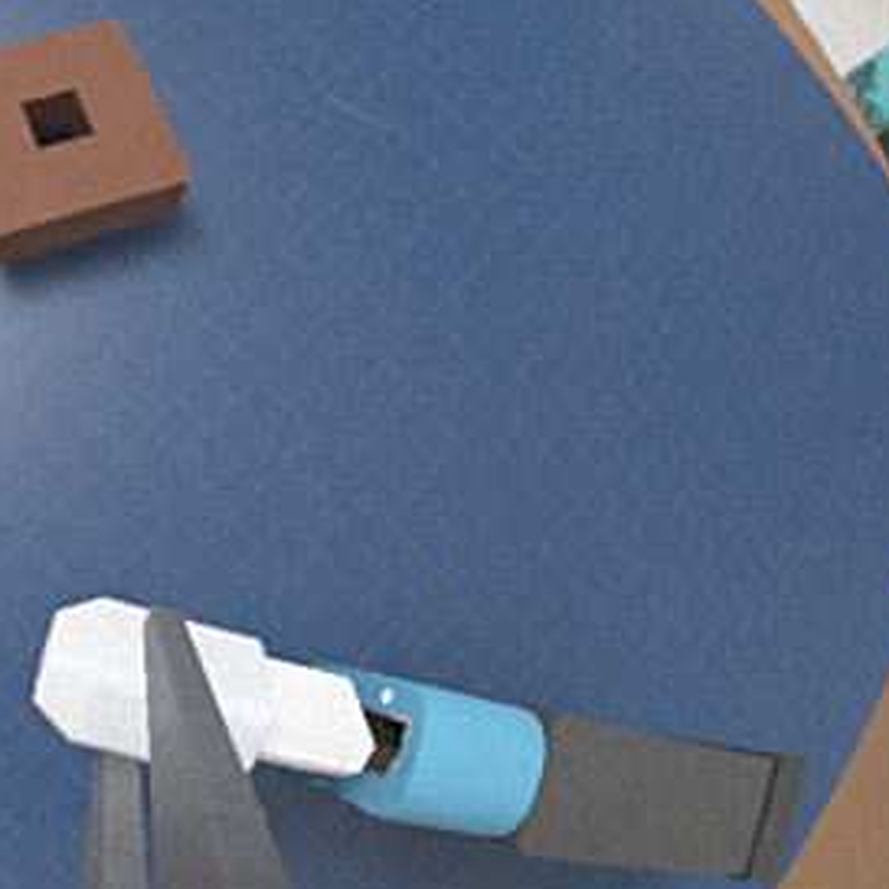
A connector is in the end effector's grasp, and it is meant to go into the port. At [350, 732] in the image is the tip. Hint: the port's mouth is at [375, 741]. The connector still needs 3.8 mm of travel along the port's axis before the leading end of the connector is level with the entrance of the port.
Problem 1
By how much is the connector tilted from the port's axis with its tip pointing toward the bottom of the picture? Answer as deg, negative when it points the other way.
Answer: -1

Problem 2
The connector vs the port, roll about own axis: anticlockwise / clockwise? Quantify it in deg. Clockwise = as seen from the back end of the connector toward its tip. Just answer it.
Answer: clockwise, 29 degrees

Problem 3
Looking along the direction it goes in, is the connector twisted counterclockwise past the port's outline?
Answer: No.

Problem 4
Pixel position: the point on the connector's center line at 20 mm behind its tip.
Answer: [226, 703]

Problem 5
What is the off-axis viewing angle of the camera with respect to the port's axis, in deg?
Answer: 64 degrees

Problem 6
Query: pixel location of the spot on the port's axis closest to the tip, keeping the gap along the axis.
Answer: [352, 735]

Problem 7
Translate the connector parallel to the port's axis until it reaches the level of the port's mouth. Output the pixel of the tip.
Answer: [373, 737]
